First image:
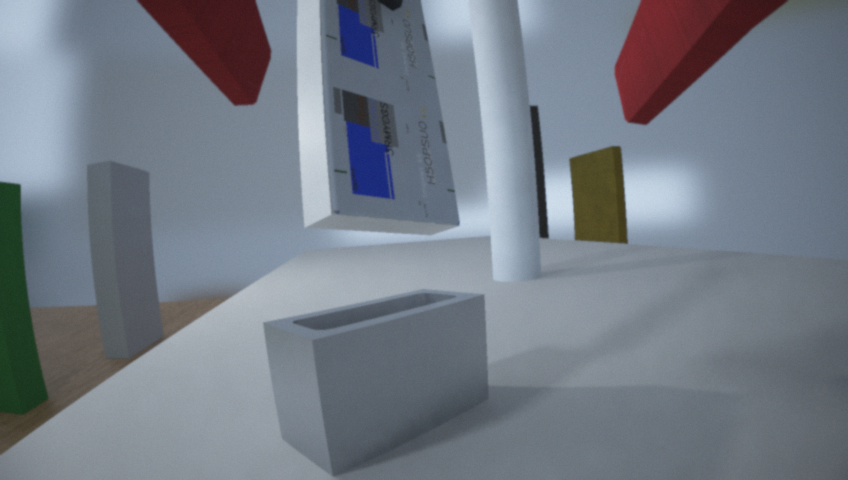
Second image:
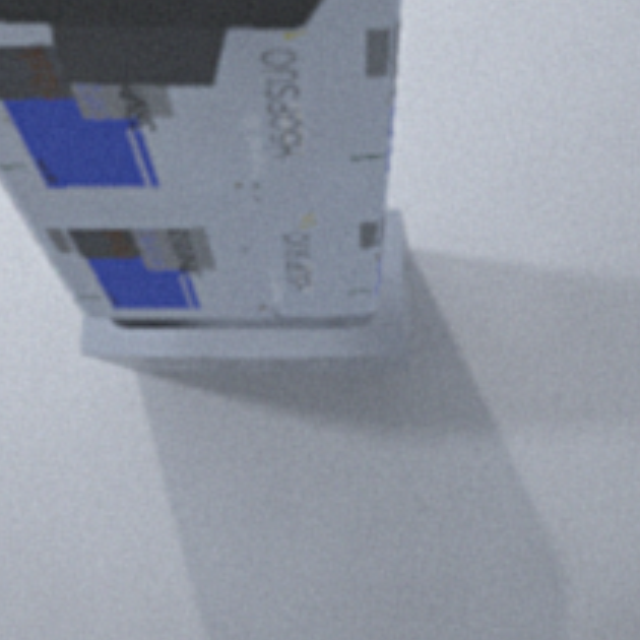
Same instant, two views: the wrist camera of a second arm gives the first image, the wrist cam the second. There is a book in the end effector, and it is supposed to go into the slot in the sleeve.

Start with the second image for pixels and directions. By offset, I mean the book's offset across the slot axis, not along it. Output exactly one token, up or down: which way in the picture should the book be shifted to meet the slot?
up

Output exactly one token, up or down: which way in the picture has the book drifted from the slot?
down

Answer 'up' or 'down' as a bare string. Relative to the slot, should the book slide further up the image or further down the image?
up

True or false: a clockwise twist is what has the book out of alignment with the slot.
False

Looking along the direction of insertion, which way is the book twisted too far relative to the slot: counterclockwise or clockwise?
counterclockwise

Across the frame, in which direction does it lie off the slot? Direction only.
right

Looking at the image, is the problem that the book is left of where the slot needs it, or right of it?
It's right of it.

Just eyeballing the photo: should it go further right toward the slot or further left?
It should go further left.

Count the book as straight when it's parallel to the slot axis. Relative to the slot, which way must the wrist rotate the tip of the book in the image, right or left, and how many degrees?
Right, 7 degrees

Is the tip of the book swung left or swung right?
It's swung left.

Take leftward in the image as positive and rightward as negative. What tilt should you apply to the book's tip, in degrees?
-7°

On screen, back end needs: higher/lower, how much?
Lower, 12°

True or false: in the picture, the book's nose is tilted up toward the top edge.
False

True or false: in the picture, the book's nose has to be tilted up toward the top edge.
True
